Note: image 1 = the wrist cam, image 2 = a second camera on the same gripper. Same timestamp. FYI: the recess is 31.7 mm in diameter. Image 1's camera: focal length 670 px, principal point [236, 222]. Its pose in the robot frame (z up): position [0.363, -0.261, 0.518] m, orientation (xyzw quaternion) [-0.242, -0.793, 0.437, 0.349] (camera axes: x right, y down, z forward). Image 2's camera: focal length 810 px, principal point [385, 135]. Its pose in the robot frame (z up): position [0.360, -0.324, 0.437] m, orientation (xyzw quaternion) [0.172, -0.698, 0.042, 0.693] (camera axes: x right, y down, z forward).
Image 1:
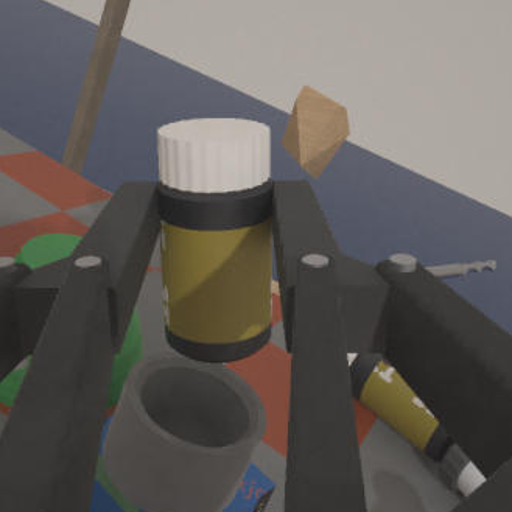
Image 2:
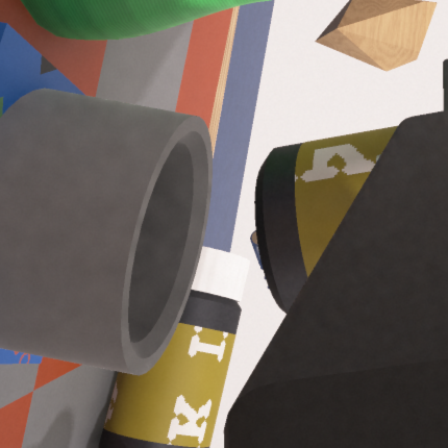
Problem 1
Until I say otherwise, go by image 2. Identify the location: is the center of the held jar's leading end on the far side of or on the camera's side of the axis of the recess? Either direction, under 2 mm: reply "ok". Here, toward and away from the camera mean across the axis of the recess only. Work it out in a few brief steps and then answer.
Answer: Image 2: leading end at [280, 236], recess at [173, 242]
Image 1: leading end at [218, 338], recess at [198, 398]
Let g be the gap along the axis, d the offset away from image 2's camera, and s the offset downward in image 2
s ≈ -4.2 mm
In image 2 it looks 16.6 mm out along the axis: 0.97 g + 0.26 d = 16.6
In image 1 it looks -1.2 mm across the axis (right is positive): 0.4 d + 0.92 s = -1.2
Solving: g = 15.3 mm, d = 6.7 mm
Answer: Far side
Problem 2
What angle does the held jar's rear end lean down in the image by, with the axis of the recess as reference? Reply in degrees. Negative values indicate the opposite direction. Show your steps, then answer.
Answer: Leading end at [280, 236]
10 mm back along its center line: [338, 226]
If it were straight, that would be at [339, 247]
The difference has a component of 19.9 px up in the image
At about 6.14 px/mm, that's 19.9 / 6.14 = 3.2 mm
Its rear end leans asin(3.2 / 10) = 19° that way, so its leading end points down in the image
Answer: -19
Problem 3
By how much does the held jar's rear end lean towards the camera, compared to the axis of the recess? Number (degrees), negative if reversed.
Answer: 9
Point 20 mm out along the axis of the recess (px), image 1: [222, 340]
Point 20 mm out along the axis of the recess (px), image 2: [297, 266]
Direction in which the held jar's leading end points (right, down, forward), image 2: [-0.98, 0.17, 0.13]
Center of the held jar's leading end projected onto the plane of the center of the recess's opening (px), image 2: [189, 219]
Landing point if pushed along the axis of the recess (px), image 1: [200, 381]
